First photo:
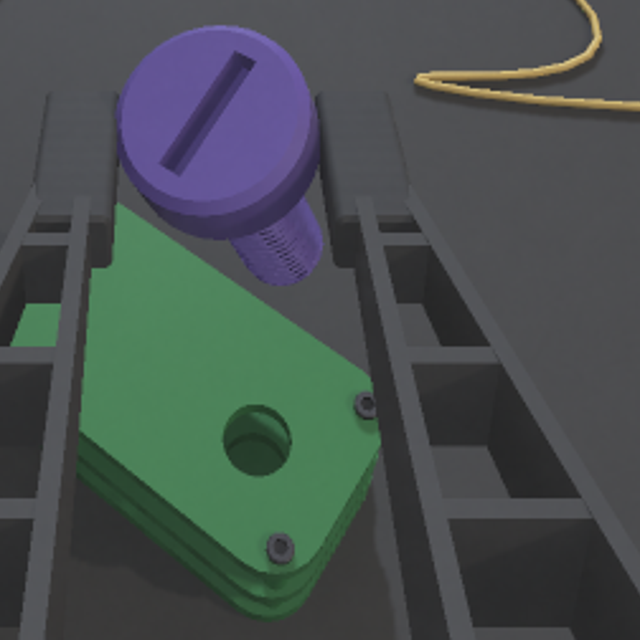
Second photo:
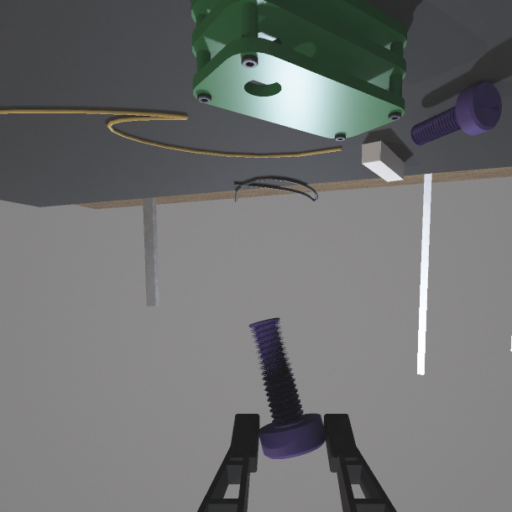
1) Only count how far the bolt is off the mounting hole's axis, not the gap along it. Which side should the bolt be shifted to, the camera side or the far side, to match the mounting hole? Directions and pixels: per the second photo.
The far side, 3 mm.
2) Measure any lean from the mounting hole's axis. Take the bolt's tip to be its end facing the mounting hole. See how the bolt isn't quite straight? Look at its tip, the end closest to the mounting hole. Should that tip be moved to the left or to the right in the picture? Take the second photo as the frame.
Right
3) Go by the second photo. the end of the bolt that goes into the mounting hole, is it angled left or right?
left
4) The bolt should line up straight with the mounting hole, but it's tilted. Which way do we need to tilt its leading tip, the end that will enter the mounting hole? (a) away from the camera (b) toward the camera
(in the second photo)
b
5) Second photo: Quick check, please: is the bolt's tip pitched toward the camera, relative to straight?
No
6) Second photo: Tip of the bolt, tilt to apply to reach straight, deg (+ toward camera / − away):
10°
